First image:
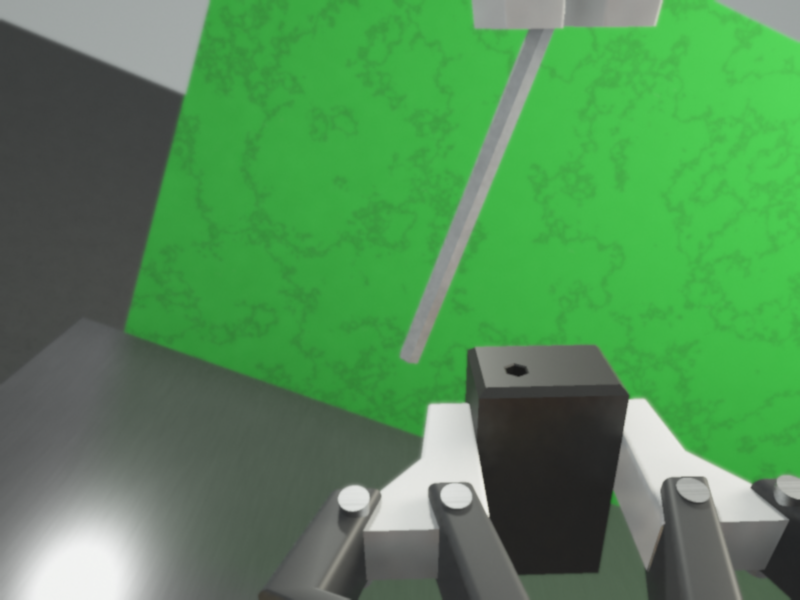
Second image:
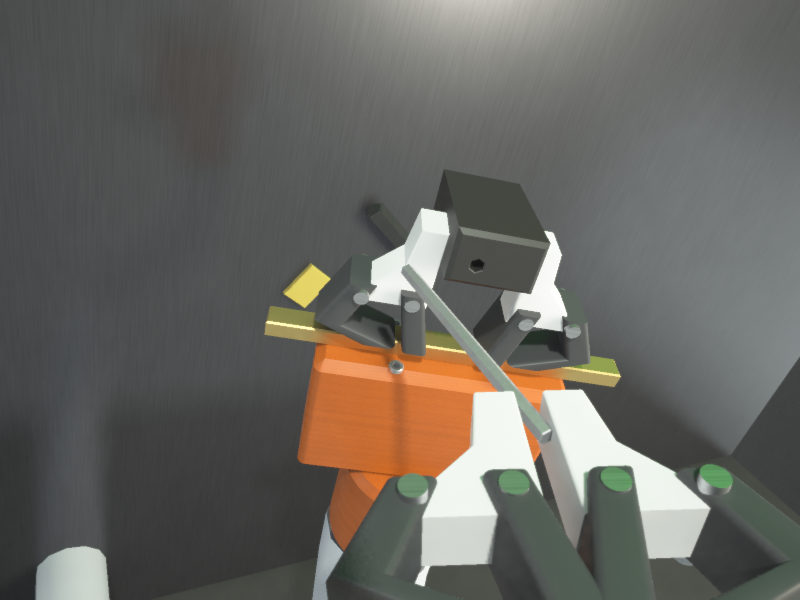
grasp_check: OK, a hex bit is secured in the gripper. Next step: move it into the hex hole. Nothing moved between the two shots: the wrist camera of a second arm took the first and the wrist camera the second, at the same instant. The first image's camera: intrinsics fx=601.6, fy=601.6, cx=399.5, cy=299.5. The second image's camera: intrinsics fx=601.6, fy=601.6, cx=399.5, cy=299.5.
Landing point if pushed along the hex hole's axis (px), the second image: [405, 261]
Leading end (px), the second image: [406, 269]
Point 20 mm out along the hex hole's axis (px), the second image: [488, 308]

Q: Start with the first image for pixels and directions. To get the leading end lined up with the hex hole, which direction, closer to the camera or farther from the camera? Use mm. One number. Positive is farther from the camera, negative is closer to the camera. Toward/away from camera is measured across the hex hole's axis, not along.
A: 4.8

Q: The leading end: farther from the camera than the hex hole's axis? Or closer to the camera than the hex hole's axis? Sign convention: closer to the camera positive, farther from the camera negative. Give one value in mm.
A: 4.8
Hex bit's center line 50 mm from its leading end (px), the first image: [532, 51]
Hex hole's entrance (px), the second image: [477, 266]
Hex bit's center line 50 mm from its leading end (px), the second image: [510, 392]
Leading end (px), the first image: [408, 358]
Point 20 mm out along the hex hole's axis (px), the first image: [524, 261]

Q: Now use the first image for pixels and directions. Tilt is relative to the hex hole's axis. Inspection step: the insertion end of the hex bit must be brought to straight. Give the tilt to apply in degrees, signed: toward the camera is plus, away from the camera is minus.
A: -7°

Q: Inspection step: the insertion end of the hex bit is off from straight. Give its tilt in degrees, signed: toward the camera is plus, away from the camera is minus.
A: 7°

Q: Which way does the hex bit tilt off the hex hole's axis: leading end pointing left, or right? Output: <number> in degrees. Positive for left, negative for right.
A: 20

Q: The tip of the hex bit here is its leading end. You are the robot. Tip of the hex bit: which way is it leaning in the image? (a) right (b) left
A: b
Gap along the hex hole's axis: 4.1 mm

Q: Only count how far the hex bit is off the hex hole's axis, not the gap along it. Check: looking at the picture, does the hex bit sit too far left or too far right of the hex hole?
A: Too far left

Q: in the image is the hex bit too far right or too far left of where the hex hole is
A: too far left
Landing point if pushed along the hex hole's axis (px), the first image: [408, 379]
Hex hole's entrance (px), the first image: [516, 369]
